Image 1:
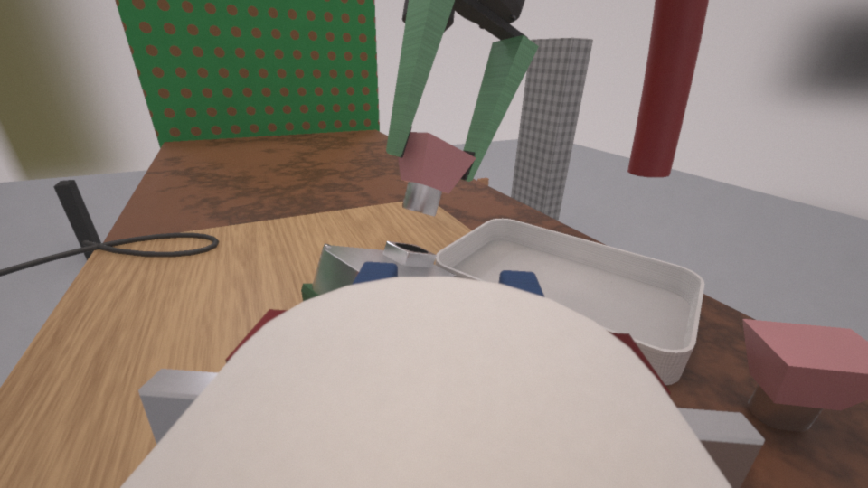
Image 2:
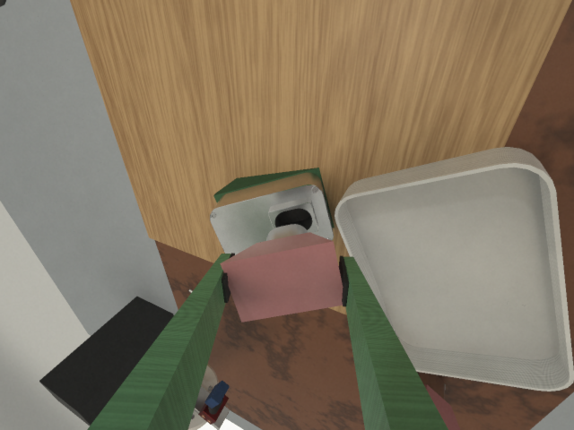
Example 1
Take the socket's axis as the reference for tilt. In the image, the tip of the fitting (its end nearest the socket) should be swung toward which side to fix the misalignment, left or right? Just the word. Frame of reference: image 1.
left

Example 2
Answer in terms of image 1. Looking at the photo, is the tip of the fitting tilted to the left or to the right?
To the right.

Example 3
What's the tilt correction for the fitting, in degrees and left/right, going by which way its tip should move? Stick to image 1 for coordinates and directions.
3° left

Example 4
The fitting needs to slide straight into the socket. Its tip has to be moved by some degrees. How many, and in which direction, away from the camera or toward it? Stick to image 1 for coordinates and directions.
6 degrees, away from the camera.

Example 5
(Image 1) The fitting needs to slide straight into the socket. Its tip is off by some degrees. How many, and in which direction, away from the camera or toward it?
6 degrees, toward the camera.

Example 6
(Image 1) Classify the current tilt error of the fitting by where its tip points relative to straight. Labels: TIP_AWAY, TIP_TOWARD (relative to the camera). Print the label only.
TIP_TOWARD

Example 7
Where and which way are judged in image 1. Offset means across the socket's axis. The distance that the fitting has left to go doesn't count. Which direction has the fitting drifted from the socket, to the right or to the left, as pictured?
It has drifted to the left.
